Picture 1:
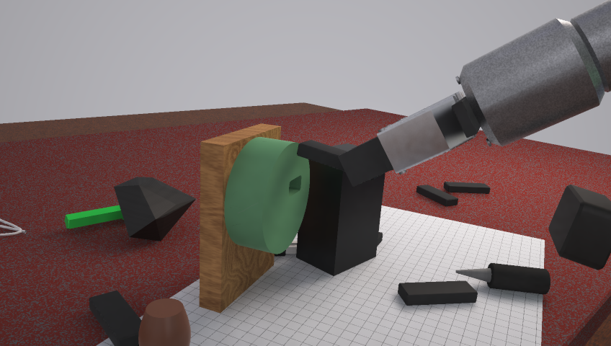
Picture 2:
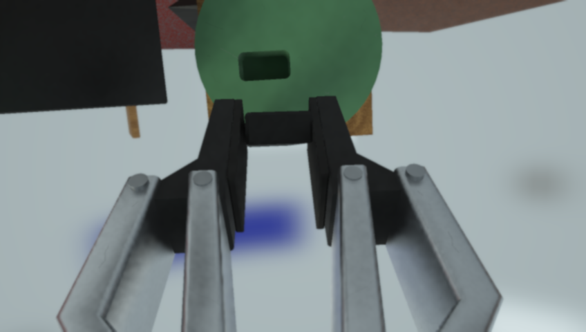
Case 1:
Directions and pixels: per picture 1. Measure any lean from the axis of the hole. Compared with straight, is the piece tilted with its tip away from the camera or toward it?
It's tilted with its tip away from the camera.

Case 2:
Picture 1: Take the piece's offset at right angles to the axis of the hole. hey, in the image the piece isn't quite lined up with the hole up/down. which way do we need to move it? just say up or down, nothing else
down

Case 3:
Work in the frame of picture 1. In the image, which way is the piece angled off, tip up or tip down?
Tip up

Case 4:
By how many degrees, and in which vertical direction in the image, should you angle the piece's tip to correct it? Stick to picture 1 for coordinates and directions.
9° down

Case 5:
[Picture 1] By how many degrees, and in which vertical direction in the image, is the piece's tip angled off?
9° up

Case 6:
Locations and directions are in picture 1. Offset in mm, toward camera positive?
8.4 mm

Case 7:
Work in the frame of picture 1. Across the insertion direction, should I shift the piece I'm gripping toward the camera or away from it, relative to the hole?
I should shift it away from the camera.
